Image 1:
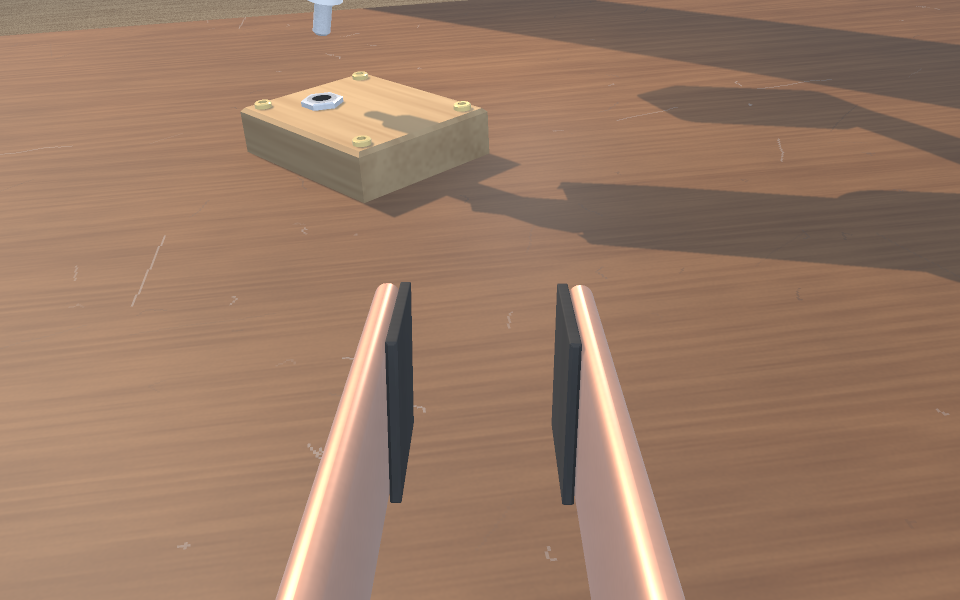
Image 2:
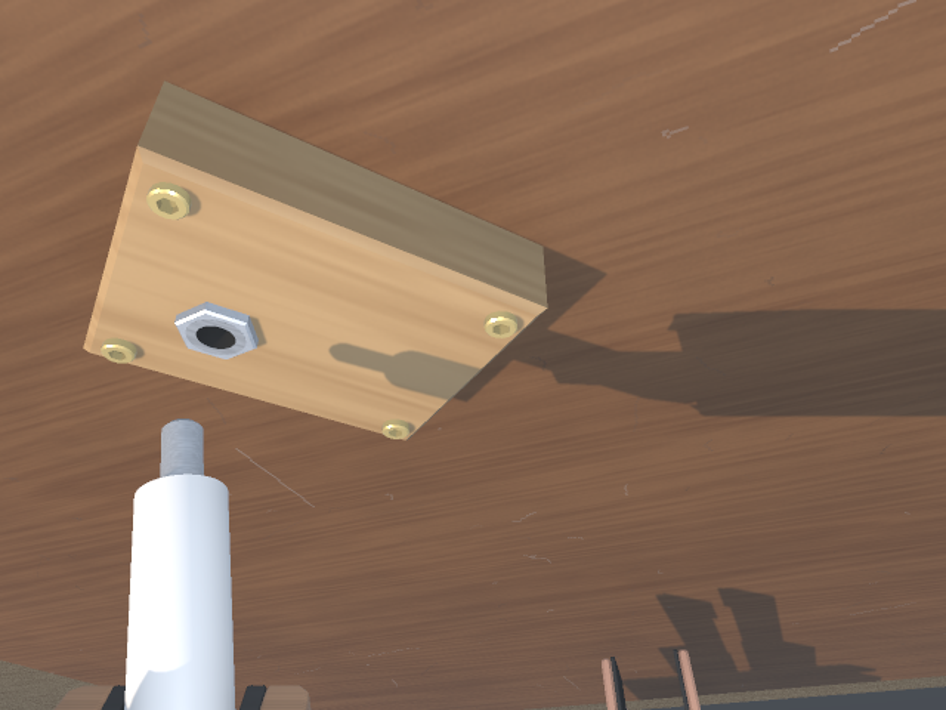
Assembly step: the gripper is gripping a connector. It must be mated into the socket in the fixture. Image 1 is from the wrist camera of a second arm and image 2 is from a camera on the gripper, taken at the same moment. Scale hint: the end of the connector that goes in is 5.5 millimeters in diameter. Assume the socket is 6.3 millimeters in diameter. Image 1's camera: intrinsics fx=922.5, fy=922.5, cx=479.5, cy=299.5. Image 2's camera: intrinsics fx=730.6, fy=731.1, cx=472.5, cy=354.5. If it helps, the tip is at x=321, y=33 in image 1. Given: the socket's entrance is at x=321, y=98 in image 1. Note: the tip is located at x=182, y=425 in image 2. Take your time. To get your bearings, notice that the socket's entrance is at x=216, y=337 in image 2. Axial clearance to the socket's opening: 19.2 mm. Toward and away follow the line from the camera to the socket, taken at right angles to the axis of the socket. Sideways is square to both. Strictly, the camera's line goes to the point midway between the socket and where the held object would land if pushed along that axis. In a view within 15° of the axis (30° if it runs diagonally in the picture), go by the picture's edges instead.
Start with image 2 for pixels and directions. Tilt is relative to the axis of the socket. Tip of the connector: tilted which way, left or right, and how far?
11.7° to the left
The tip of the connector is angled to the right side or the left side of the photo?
It is angled to the left side.
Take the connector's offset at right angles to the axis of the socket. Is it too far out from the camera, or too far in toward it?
Too far in toward the camera, 4 mm.
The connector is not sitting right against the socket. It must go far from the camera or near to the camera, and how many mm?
Far from the camera, by 4 mm.
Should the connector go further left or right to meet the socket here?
right
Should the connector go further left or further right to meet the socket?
right
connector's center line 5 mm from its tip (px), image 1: x=322, y=18
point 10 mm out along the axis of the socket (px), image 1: x=317, y=67
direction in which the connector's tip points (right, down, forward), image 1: [-0.16, 0.82, 0.55]
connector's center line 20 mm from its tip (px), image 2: x=181, y=559
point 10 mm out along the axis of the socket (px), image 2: x=202, y=389
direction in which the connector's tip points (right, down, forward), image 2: [-0.22, -0.80, 0.56]
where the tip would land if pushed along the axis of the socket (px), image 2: x=210, y=319
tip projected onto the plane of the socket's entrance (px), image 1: x=329, y=93
